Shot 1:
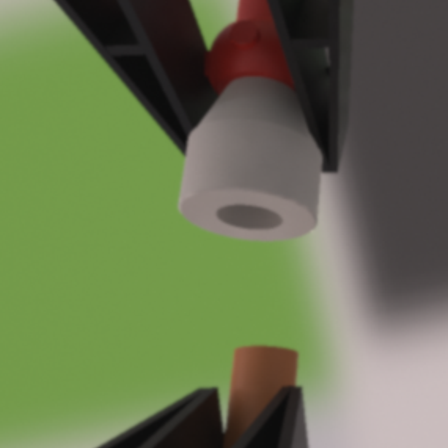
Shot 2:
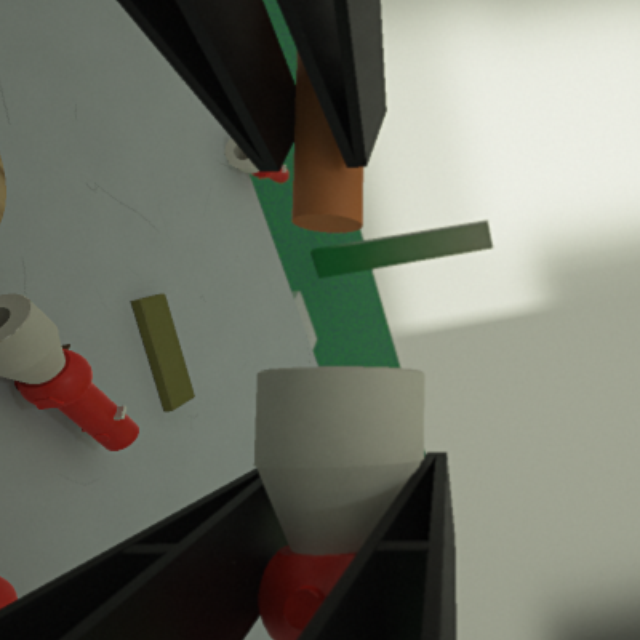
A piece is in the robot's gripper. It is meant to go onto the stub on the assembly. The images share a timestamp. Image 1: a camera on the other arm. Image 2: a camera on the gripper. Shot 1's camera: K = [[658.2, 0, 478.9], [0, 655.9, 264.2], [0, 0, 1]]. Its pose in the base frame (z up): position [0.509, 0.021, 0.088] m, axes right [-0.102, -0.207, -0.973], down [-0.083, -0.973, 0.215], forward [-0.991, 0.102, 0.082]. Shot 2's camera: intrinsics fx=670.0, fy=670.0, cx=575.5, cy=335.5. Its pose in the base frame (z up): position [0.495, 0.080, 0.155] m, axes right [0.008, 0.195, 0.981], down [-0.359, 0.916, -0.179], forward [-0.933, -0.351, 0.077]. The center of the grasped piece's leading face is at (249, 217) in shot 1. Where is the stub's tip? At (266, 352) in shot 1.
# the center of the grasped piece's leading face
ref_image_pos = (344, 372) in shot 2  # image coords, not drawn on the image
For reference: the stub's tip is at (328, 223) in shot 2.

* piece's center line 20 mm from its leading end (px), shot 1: (262, 108)
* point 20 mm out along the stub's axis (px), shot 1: (278, 230)
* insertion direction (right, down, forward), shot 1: [0.01, 0.94, -0.33]
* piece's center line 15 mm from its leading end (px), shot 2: (341, 487)
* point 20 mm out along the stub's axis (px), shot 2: (324, 365)
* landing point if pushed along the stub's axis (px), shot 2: (347, 217)
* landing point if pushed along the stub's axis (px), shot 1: (234, 348)
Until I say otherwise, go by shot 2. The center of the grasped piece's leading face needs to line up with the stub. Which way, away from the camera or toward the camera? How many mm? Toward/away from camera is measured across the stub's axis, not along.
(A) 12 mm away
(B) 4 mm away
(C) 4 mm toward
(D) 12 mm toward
B
